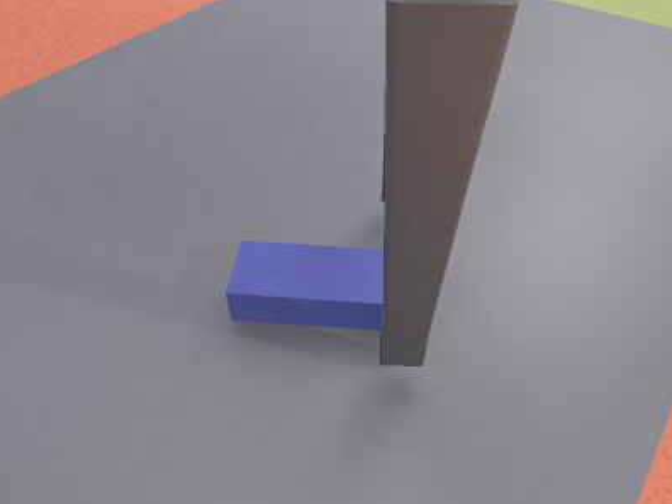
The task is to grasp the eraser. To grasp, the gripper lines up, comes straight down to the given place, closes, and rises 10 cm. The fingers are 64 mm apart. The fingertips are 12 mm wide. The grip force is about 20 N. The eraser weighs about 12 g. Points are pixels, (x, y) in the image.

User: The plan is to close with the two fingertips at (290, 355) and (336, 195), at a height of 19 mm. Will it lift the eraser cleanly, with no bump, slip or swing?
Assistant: No.
